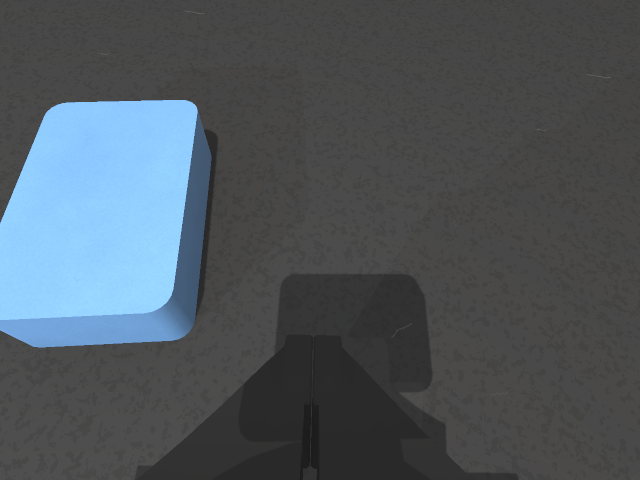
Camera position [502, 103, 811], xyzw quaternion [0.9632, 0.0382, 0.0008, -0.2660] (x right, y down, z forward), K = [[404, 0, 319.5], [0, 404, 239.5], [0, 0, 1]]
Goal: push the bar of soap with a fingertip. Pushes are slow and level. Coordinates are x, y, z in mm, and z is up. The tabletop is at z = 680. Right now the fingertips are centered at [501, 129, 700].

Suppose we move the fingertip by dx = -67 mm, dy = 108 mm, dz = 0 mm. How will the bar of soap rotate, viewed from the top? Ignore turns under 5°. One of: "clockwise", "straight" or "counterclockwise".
counterclockwise

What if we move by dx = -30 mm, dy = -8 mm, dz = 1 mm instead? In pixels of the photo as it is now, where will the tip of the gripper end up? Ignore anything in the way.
[192, 384]

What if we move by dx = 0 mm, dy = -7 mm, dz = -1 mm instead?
[310, 393]

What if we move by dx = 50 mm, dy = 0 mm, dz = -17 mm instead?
[478, 391]

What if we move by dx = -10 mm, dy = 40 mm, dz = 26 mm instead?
[286, 184]
